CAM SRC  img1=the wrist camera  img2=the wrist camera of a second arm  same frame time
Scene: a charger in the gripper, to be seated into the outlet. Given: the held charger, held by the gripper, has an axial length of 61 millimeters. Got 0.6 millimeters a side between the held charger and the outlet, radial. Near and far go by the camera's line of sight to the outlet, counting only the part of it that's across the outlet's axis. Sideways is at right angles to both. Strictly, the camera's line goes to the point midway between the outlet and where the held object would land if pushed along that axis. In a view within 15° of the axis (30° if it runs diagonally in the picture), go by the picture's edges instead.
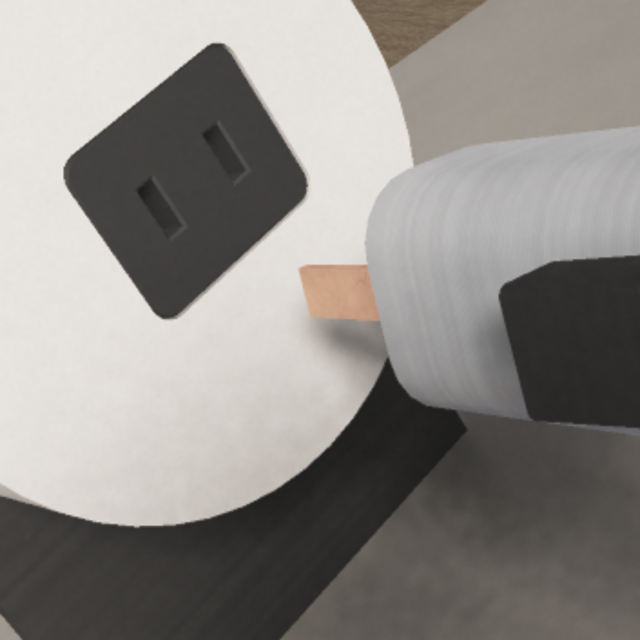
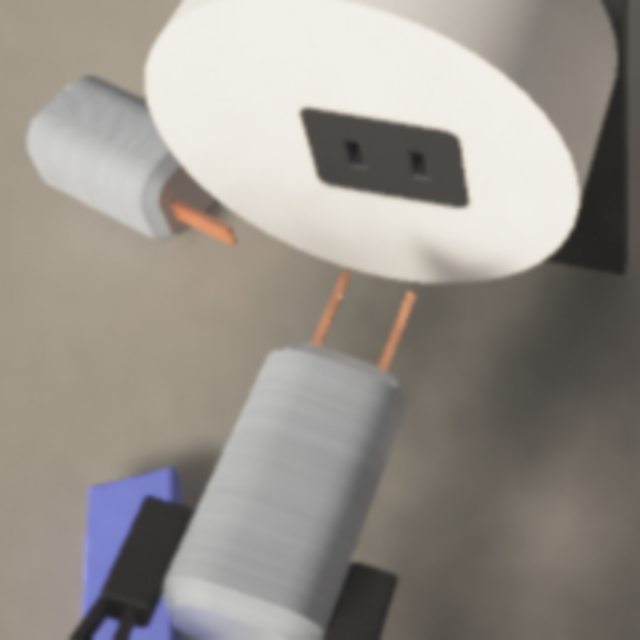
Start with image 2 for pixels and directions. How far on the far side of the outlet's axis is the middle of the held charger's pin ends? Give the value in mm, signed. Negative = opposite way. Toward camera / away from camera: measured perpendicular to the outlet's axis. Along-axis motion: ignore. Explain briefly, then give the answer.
Image 2: tip at (377, 287), outlet at (386, 160)
Image 1: tip at (345, 274), outlet at (194, 180)
Let g be the gap along the axis, d the offset away from image 2's camera, and s the offset to the right in image 2
s ≈ 7.7 mm
In image 2 it looks 22.3 mm out along the axis: 0.84 g + 0.54 d - 0.01 s = 22.3
In image 1 it looks 15.3 mm across the axis (down is positive): 1.0 d - 0.08 s = 15.3
Solving: g = 16.4 mm, d = 15.9 mm
Answer: 15.9

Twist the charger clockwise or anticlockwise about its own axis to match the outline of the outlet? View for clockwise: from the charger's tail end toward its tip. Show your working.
Across its tip, its midline runs from (342, 274) to (412, 300)
Matched to the outlet, that would run from (342, 280) to (413, 295)
So it's rolled about 19° clockwise
Answer: anticlockwise

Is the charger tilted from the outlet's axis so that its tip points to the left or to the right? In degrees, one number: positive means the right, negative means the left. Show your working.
Tip at (377, 287)
50 mm back along its center line: (264, 560)
If it were straight, that would be at (268, 557)
The difference has a component of 2.0 px to the left
At about 6.24 px/mm, that's 2.0 / 6.24 = 0.3 mm
Its tail end leans asin(0.3 / 50) = 0° that way
Answer: 0

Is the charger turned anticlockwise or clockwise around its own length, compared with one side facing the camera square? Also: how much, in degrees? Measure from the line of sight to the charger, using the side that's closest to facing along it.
anticlockwise, 1°

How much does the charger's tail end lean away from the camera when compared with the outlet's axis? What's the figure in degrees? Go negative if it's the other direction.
3

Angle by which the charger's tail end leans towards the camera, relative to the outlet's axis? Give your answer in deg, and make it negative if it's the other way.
-3
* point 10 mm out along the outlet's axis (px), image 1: (235, 171)
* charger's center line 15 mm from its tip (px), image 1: (426, 275)
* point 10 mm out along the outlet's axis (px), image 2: (367, 203)
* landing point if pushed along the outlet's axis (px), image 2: (406, 216)
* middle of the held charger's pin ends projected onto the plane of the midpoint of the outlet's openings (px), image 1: (272, 279)
